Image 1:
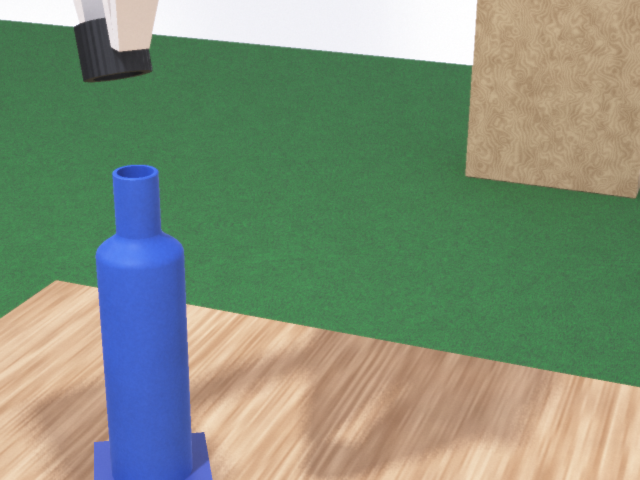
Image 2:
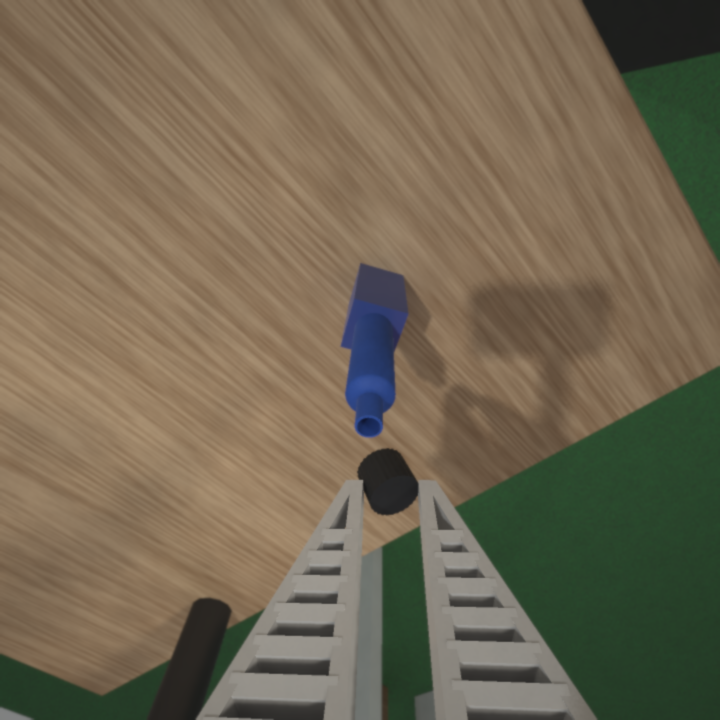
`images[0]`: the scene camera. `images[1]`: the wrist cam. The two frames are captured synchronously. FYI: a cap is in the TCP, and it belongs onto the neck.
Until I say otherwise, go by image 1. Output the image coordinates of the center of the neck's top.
[135, 171]
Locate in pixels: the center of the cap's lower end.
[118, 76]
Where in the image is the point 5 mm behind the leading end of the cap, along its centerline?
[114, 53]
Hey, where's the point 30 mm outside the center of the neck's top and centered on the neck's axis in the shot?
[127, 39]
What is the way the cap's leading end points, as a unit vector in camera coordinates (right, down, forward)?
[0.16, 0.98, 0.07]
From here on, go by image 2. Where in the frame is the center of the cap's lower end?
[380, 467]
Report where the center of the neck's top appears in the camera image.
[368, 427]
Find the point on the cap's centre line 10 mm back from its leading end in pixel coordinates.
[392, 491]
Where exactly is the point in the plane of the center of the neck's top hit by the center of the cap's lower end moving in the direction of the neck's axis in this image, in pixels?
[380, 424]
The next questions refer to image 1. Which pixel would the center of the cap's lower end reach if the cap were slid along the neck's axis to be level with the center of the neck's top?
[123, 167]
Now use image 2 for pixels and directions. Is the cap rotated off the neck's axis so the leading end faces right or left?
left
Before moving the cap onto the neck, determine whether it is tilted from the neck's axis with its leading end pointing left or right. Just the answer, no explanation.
left
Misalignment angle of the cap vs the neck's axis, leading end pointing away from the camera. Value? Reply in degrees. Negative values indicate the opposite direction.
1
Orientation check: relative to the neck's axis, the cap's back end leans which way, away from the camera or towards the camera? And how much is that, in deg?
1° towards
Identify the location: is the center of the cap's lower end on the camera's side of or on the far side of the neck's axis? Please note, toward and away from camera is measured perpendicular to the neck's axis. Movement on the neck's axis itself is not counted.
camera's side
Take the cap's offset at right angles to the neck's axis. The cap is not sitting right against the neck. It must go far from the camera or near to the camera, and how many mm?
Far from the camera, by 1 mm.
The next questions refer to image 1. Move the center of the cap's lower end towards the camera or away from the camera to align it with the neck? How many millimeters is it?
4 mm towards
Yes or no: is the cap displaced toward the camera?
No
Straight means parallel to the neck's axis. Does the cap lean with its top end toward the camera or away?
away
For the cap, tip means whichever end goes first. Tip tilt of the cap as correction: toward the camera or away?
As correction, the tip should be tilted 20° away from the camera.
